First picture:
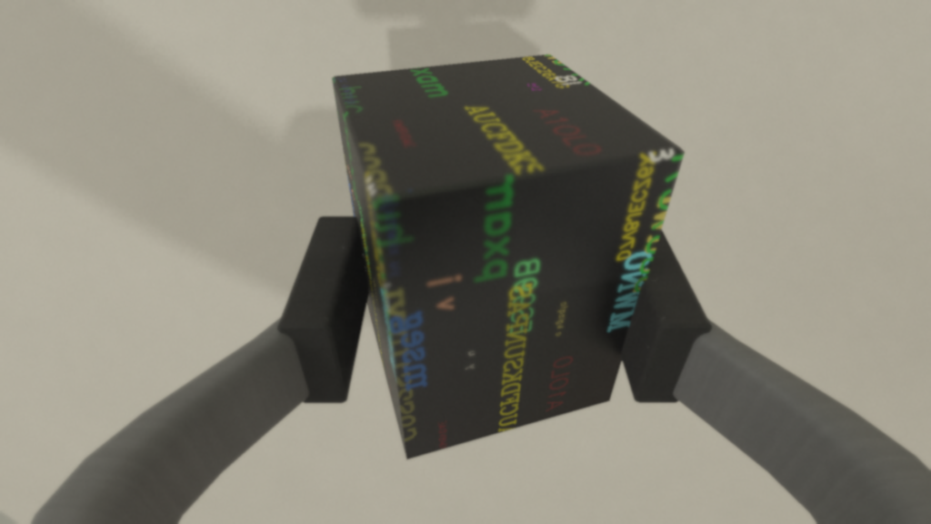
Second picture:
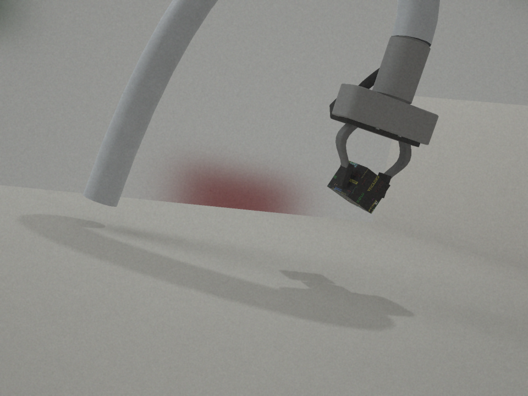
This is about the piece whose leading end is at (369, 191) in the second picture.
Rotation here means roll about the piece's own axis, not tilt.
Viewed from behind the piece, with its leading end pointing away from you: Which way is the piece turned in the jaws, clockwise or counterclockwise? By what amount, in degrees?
counterclockwise, 18°
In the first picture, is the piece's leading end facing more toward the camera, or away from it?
away
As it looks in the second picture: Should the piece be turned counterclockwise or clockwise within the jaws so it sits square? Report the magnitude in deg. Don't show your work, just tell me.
counterclockwise, 18°
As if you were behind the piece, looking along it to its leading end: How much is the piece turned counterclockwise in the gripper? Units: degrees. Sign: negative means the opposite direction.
18
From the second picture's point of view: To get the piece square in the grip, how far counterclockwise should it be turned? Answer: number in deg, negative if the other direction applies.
18
